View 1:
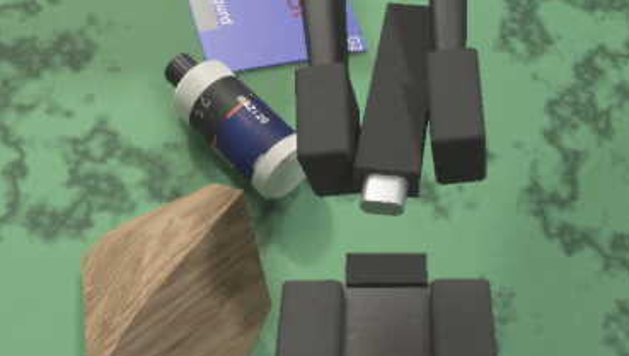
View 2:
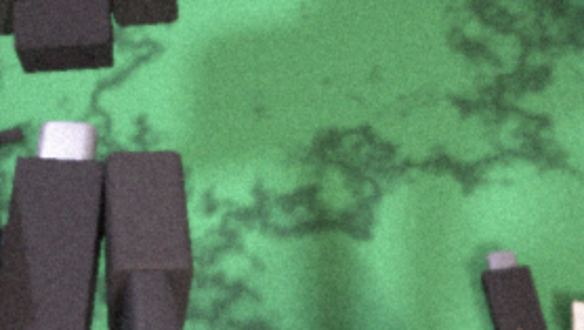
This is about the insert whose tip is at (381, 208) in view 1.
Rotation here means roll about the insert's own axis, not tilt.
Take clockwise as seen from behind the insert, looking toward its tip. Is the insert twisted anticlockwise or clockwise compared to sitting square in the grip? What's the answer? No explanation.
anticlockwise
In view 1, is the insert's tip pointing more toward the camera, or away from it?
toward
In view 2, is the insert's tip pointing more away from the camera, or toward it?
away
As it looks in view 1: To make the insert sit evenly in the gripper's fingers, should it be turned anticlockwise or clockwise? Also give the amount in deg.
7° anticlockwise
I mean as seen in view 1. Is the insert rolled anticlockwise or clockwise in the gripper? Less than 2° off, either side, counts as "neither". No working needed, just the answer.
clockwise
